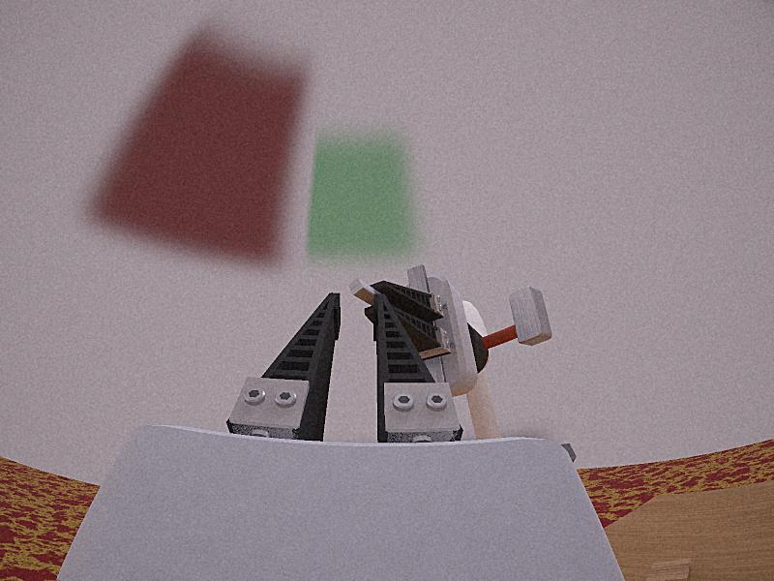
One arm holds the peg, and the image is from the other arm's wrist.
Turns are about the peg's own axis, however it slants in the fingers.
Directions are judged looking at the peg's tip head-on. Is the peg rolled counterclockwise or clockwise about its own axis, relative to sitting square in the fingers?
Counterclockwise
